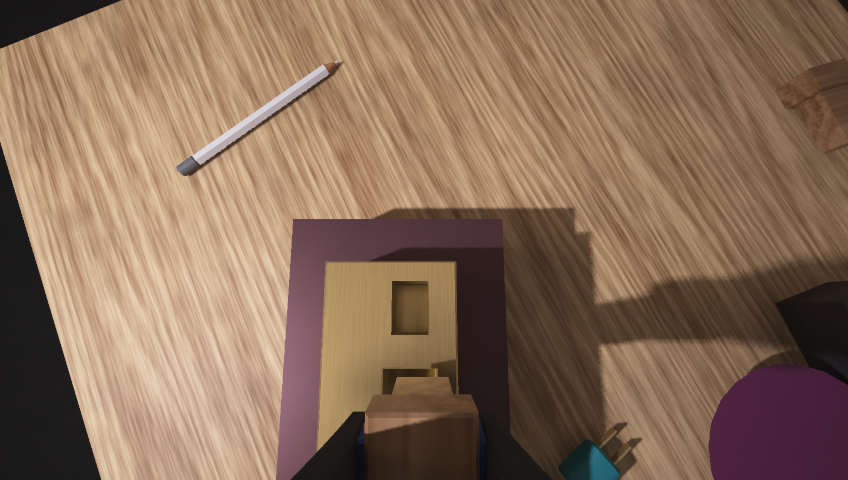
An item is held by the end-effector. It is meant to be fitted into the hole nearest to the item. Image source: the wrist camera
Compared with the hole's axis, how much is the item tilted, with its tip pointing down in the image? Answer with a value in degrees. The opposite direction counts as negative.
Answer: -4

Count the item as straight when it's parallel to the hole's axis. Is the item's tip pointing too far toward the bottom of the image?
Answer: No

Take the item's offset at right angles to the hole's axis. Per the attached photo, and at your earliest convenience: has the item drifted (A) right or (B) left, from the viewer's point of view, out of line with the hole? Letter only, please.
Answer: A

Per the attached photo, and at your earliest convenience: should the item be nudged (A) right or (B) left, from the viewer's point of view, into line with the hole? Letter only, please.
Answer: B

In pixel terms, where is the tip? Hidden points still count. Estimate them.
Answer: x=422, y=402

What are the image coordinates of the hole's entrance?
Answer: x=409, y=397

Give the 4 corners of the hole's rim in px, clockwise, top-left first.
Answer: x=382, y=369, x=436, y=369, x=436, y=426, x=381, y=426

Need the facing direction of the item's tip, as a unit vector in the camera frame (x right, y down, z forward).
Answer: [0.00, 0.13, 0.99]

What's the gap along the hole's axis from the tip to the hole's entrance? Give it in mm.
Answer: Unclear when looking along the axis: about 8 to 27 mm. A side view would settle it.

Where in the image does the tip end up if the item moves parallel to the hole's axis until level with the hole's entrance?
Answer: x=422, y=396

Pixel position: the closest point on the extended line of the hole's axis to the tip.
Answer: x=408, y=404
